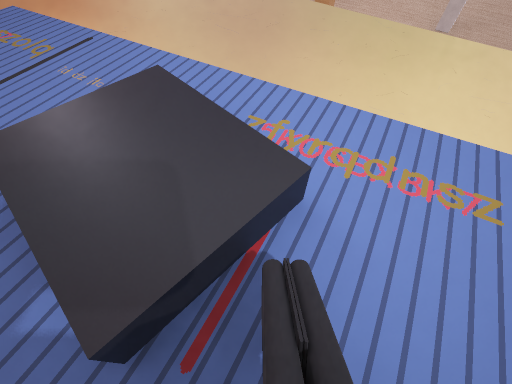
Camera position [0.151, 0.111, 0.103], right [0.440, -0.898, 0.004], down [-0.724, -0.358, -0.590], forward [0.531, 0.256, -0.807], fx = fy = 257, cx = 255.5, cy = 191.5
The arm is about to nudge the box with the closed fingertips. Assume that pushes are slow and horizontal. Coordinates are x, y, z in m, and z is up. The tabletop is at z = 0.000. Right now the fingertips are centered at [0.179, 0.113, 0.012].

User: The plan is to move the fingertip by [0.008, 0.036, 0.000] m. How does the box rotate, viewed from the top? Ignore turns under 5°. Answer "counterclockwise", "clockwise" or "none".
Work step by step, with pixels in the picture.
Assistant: The push goes from [284, 286] to [208, 225].
In the picture, it goes mostly left.
The center of mass is at [145, 171].
The push's line passes through the center of mass.
Pushing left, through the center of mass, slides it with almost no turn.
Answer: none
